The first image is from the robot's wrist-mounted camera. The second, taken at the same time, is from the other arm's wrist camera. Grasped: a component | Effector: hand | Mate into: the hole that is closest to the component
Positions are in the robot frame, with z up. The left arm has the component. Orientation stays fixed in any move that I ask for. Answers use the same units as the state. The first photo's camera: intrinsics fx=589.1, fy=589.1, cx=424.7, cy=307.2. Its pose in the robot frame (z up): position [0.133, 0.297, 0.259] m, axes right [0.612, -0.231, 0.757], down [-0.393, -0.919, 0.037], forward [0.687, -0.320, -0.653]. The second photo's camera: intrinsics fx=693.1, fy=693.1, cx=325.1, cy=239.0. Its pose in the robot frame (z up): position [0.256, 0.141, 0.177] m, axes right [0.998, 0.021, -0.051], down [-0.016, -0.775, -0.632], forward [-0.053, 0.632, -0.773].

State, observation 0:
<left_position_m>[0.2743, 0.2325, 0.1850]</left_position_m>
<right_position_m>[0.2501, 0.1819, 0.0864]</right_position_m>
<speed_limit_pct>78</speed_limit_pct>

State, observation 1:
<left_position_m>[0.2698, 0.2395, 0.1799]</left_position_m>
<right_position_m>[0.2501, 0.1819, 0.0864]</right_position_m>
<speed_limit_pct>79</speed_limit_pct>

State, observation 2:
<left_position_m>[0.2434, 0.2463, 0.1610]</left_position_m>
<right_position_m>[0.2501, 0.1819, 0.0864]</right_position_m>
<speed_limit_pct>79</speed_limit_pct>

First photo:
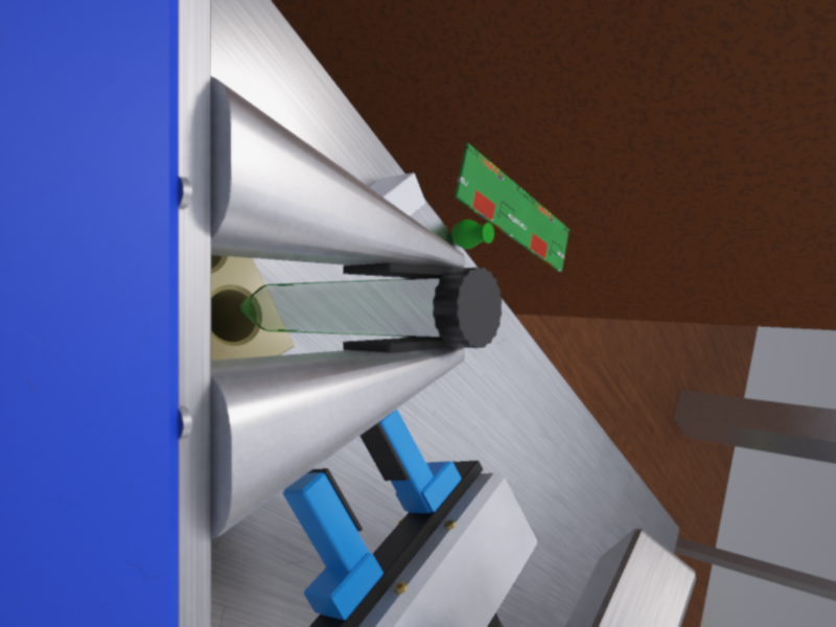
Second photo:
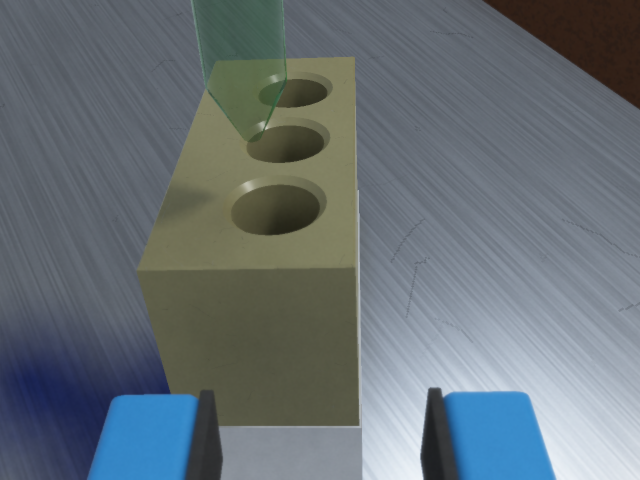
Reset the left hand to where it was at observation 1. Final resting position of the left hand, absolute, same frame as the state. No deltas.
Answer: [0.2698, 0.2395, 0.1799]

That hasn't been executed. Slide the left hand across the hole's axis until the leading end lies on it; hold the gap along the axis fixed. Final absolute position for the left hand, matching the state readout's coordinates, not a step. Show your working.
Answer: Now at [0.2434, 0.2463, 0.1610]
Move by [0.0034, -0.0014, 0.0003]
x: 0.2434 + 0.0034 = 0.2468
y: 0.2463 - 0.0014 = 0.2449
z: 0.1610 + 0.0003 = 0.1613
Final answer: [0.2468, 0.2449, 0.1613]

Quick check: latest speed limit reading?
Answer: 79%
